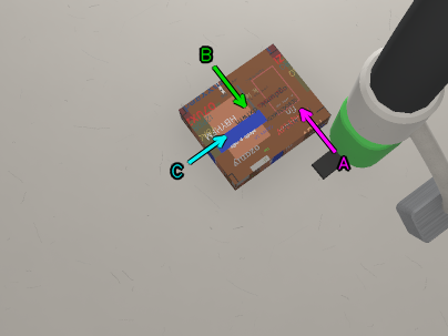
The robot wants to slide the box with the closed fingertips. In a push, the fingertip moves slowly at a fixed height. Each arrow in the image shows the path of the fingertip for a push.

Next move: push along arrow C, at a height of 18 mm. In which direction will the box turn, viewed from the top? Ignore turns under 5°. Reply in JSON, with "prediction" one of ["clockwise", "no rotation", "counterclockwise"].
{"prediction": "no rotation"}
